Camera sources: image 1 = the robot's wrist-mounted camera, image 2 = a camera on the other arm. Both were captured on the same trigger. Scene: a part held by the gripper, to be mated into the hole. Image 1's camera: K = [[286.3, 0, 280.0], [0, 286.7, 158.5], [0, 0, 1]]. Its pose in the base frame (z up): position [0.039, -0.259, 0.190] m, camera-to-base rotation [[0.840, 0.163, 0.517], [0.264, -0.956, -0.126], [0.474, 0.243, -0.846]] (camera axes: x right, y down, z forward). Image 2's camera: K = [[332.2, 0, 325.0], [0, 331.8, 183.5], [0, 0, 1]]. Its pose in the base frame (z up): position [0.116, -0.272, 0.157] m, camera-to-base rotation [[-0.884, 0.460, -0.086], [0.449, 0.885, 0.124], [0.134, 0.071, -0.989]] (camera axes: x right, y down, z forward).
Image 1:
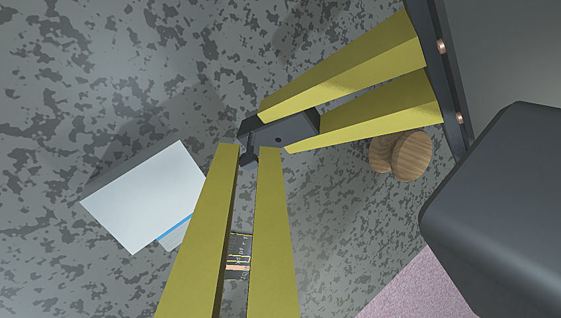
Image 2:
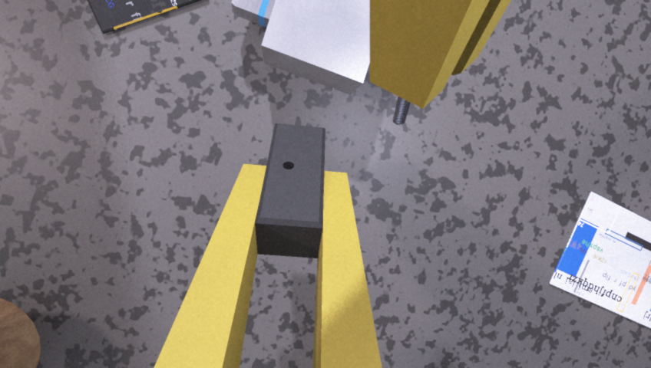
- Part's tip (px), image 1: (251, 133)
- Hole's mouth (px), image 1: (278, 140)
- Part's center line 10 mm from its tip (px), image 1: (249, 151)
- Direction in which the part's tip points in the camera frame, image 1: [0.01, -0.74, 0.67]
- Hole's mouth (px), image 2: (288, 165)
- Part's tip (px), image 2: (398, 121)
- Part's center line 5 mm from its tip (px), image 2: (403, 103)
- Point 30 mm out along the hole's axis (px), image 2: (291, 71)
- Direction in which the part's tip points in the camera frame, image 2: [-0.03, 0.61, 0.79]
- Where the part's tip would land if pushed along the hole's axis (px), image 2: (375, 192)
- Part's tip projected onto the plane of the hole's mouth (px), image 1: (262, 98)

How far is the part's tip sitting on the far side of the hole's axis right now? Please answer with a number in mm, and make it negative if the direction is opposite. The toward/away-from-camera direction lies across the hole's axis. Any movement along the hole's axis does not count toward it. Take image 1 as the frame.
-23.6

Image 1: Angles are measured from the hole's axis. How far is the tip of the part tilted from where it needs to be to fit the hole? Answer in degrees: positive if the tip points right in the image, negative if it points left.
-7°

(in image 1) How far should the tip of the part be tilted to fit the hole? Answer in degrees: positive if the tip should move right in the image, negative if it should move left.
+7°

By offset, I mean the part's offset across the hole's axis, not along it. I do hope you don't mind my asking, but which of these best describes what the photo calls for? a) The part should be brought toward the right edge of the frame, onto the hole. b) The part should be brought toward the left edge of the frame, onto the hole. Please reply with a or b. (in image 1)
a

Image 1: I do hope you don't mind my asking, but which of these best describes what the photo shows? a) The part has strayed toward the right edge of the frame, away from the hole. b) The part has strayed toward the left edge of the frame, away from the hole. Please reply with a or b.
b
